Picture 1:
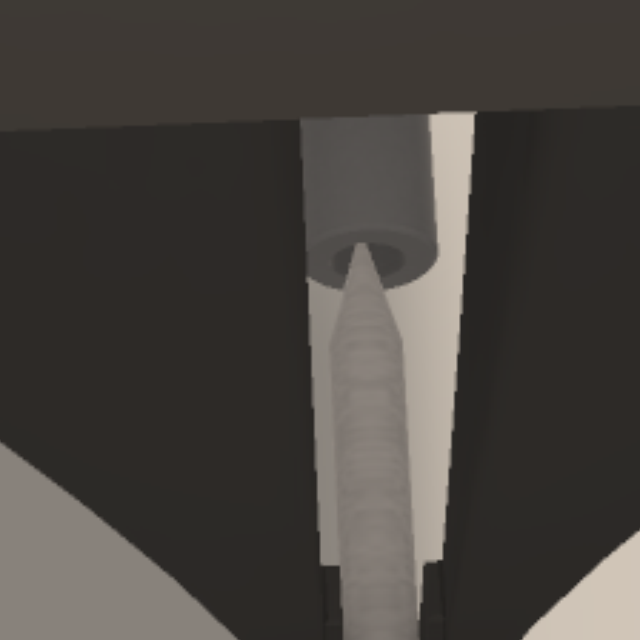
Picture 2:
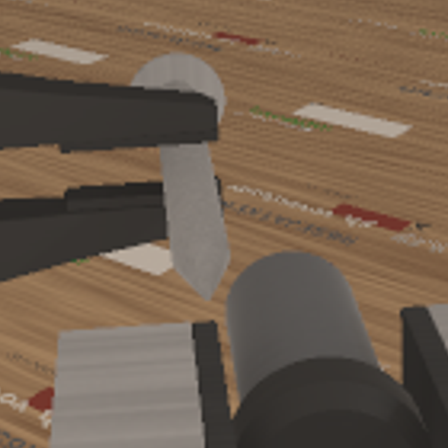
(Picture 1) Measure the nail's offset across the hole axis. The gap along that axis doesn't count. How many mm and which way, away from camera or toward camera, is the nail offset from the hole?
7.3 mm toward the camera.
